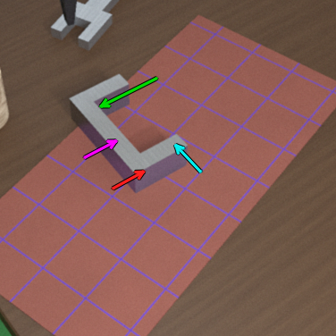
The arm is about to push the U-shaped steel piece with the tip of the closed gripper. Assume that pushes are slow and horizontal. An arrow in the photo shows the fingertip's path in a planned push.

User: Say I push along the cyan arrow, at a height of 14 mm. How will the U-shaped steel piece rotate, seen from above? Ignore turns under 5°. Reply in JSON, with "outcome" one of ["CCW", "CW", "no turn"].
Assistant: {"outcome": "CCW"}
